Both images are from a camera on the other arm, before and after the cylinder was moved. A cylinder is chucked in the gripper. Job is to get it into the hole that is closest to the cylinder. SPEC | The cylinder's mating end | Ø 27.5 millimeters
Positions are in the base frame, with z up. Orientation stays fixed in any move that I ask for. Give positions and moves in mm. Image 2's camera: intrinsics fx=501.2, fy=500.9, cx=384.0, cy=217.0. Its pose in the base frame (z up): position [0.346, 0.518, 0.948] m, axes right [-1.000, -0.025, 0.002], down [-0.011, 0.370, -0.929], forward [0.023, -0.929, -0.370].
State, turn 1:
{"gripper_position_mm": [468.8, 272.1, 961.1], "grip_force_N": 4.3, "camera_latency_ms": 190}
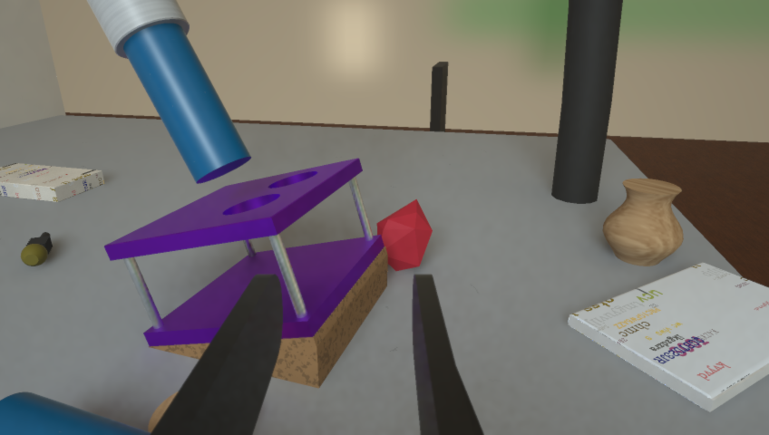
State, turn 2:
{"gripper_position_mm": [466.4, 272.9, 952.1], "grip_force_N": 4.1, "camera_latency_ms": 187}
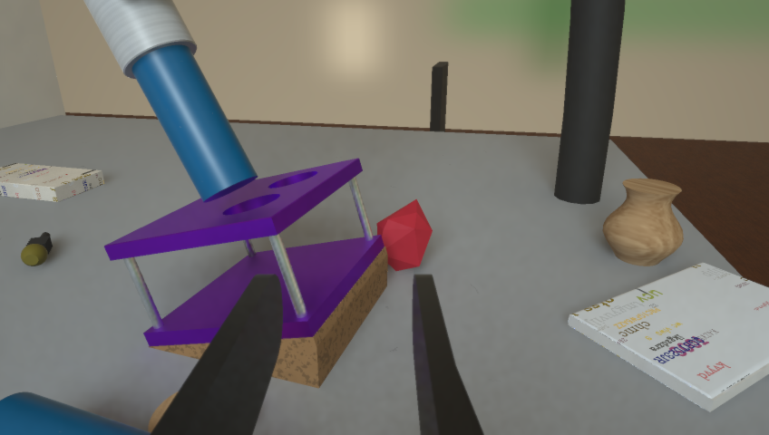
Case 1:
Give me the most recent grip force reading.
4.1 N
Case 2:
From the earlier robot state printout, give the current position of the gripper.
[466.4, 272.9, 952.1]
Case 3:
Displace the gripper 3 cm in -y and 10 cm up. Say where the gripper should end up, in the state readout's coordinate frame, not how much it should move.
[466.4, 242.9, 1052.1]
